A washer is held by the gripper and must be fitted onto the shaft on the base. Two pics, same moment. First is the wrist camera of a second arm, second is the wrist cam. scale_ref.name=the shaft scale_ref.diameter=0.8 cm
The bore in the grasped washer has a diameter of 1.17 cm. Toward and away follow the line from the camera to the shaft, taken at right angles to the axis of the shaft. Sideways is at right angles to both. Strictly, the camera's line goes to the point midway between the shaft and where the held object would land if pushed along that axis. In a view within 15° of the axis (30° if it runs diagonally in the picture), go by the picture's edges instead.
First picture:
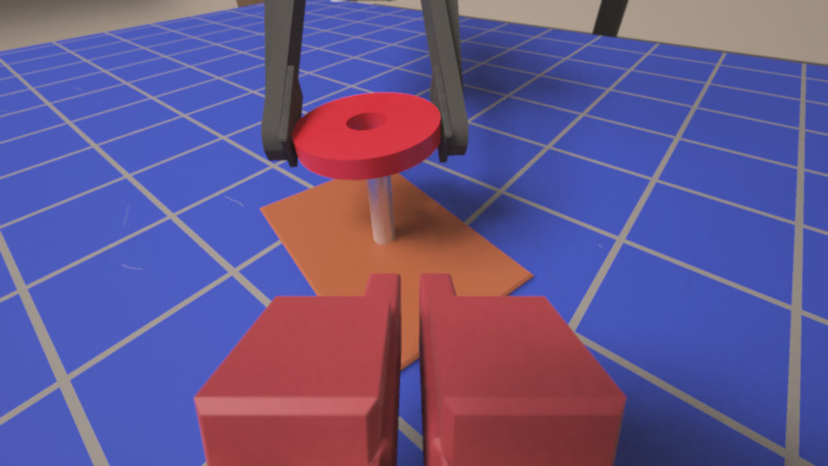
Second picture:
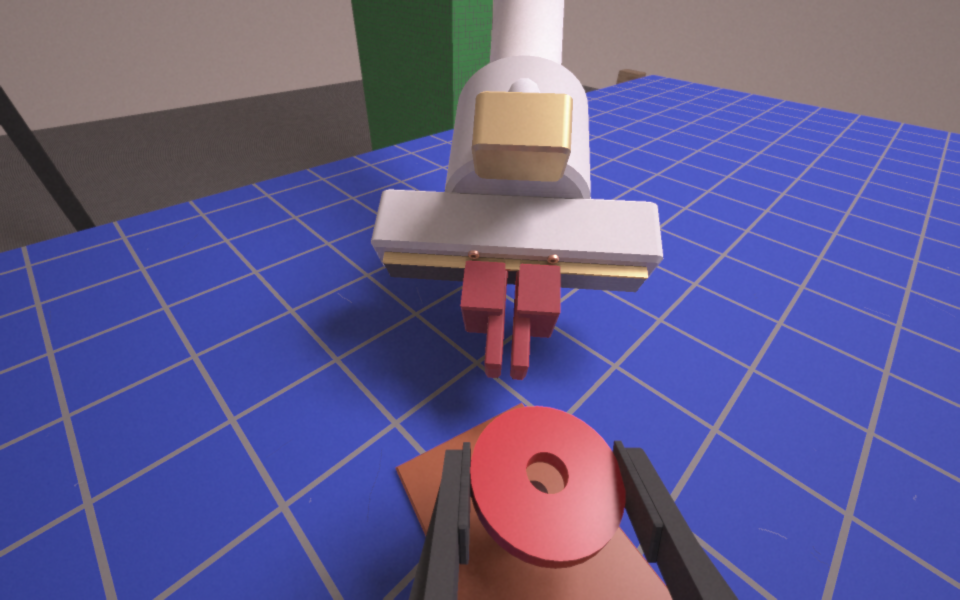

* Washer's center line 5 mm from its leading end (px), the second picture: x=546, y=474
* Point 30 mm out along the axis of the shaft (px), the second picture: x=549, y=439
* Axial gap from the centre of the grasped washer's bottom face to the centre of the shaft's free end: 7.3 mm
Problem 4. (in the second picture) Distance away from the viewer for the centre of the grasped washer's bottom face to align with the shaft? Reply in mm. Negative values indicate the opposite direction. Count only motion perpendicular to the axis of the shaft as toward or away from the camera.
-0.6
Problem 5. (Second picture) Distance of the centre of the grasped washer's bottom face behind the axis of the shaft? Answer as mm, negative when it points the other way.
+0.6
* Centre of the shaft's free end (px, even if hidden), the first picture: x=376, y=161
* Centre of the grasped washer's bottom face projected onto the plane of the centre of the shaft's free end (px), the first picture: x=372, y=162
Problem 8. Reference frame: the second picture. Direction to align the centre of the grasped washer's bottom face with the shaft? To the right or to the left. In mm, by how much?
1.4 mm left
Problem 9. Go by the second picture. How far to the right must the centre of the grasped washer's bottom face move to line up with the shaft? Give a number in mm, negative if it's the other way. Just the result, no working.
-1.4
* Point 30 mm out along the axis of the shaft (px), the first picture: x=366, y=58
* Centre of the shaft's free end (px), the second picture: x=534, y=493
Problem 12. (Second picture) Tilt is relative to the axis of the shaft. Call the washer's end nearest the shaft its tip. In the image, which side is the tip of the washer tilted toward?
Left
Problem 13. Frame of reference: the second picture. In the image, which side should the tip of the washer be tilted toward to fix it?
Right
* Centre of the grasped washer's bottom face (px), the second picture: x=543, y=482
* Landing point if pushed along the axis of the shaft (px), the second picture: x=539, y=493
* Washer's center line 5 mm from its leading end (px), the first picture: x=366, y=124
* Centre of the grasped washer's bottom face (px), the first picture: x=369, y=140
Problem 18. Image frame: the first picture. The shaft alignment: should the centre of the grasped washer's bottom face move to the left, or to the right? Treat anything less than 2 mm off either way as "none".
none
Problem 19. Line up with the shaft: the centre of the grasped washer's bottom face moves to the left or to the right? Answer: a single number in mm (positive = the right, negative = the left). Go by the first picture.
+1.5
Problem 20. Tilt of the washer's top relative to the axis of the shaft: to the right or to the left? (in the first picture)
Left
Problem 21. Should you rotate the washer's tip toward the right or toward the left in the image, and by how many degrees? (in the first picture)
Toward the left, 3°
